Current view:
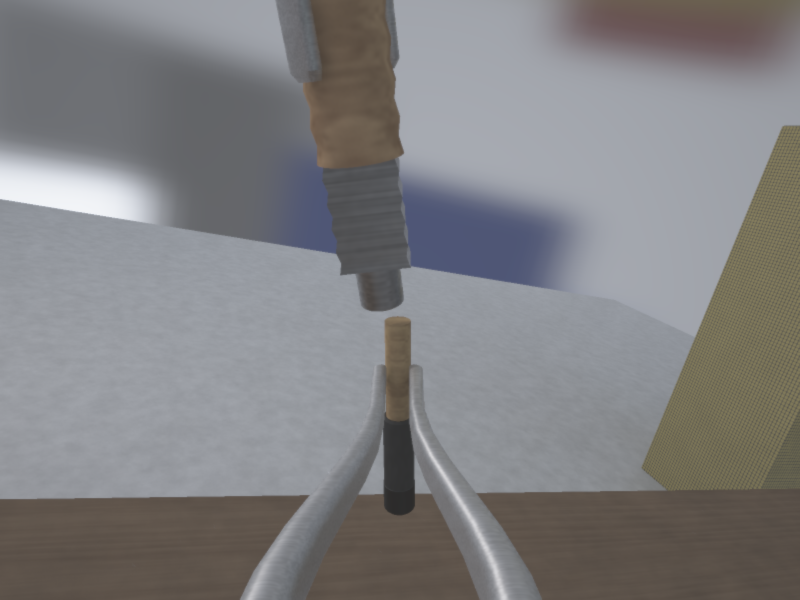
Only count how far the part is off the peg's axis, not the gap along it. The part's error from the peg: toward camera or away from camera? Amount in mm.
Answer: Toward camera, 2.1 mm.
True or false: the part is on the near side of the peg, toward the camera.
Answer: True
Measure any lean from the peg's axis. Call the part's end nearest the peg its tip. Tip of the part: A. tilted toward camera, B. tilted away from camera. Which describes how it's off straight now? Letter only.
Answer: B
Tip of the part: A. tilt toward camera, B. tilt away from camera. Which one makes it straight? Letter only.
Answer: A
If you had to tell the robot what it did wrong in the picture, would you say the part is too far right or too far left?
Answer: I'd say it's too far left.
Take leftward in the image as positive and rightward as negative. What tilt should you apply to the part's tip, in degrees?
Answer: 6.6°
